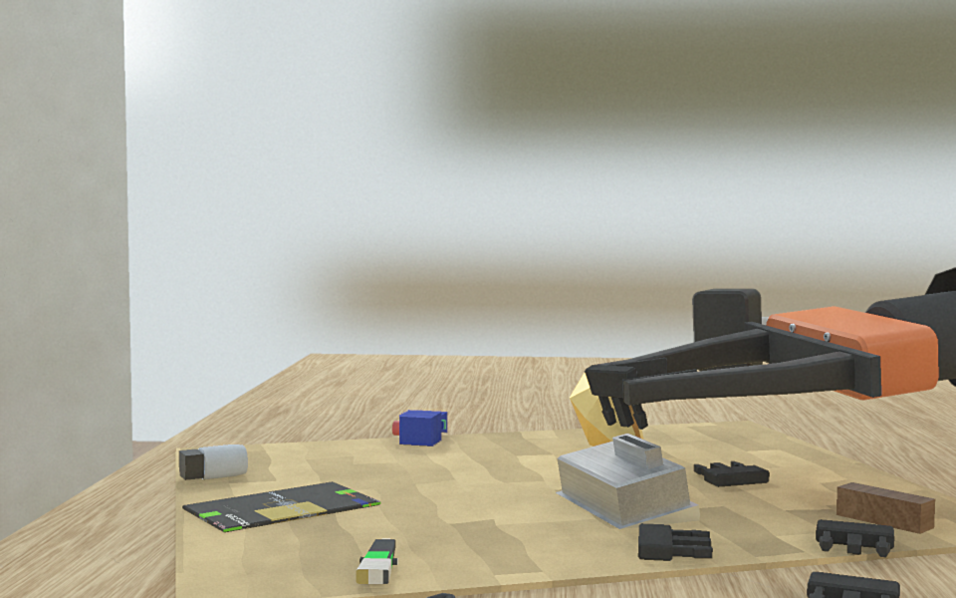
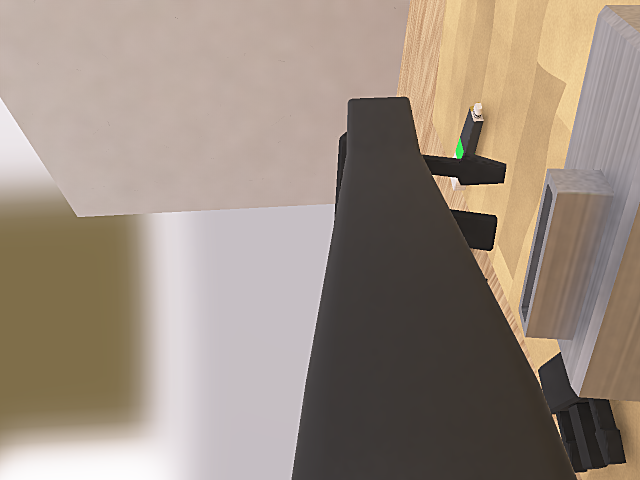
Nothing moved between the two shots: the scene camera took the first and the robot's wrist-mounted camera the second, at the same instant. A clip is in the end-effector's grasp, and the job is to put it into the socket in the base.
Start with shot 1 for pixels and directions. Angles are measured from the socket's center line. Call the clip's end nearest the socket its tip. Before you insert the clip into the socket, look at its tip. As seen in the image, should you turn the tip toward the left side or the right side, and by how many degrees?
The left side, 9 degrees
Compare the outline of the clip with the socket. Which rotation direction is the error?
Counterclockwise
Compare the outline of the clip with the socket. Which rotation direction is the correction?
Clockwise
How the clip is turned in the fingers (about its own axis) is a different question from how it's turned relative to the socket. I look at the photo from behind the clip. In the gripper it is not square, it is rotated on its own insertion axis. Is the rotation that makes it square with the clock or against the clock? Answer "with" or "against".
with
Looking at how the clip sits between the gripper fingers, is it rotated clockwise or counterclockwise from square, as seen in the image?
Counterclockwise
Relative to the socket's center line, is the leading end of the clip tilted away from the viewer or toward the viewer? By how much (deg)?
4 deg away
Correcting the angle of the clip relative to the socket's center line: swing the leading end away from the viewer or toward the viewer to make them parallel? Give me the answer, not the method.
toward
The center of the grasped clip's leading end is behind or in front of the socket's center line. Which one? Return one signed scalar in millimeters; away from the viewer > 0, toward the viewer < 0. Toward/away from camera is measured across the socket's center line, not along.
4
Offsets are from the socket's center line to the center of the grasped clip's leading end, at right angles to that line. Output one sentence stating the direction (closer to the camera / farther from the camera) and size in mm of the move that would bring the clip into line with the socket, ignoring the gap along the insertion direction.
Move it 4 mm closer to the camera.
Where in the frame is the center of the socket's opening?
x=636, y=442
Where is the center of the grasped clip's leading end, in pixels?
x=627, y=425
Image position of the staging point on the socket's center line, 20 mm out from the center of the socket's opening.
x=630, y=404
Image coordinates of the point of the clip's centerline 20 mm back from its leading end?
x=616, y=390
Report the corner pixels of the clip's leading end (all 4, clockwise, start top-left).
x=607, y=425, x=613, y=421, x=648, y=425, x=642, y=429
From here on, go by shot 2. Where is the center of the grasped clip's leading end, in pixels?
x=495, y=233
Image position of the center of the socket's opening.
x=535, y=257
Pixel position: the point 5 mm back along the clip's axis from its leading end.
x=469, y=229
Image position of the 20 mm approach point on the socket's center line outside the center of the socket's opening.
x=434, y=252
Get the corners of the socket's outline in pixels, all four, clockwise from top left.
x=547, y=182, x=553, y=195, x=525, y=324, x=521, y=308
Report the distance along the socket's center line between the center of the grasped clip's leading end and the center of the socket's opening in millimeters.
8 mm
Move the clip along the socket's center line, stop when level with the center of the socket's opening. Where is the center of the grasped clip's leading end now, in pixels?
x=538, y=235
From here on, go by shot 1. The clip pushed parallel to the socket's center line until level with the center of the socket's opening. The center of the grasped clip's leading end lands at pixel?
x=630, y=440
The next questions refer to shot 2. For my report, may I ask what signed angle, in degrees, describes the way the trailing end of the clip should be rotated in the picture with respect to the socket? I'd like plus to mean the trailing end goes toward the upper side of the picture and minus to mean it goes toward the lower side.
-6°
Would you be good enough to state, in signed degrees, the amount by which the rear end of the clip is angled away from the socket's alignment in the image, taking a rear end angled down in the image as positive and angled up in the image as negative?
-6°
